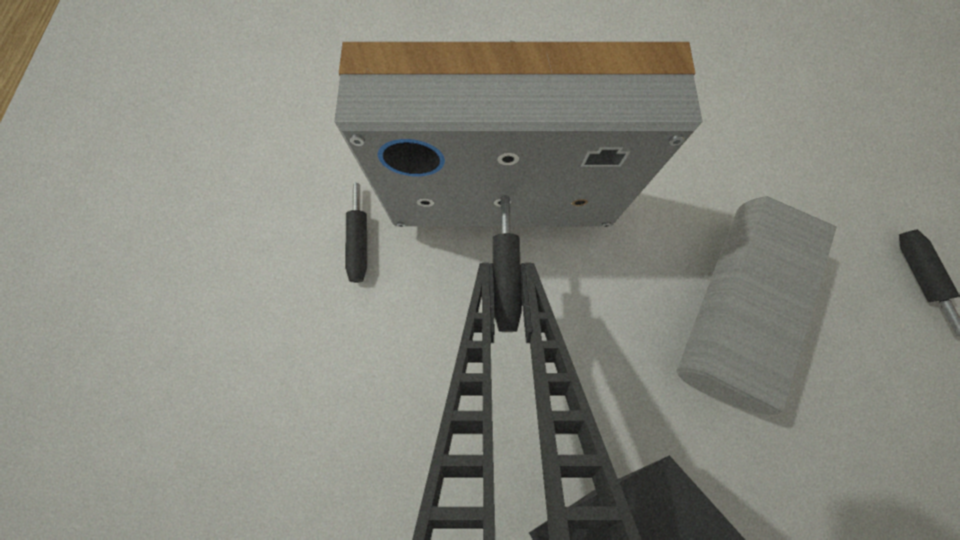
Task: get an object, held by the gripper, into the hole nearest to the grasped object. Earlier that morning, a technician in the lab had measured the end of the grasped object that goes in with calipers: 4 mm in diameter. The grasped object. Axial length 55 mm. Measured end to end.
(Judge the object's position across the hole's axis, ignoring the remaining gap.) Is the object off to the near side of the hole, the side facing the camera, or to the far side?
near

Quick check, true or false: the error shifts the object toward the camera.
True

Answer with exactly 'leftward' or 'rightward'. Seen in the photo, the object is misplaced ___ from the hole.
rightward
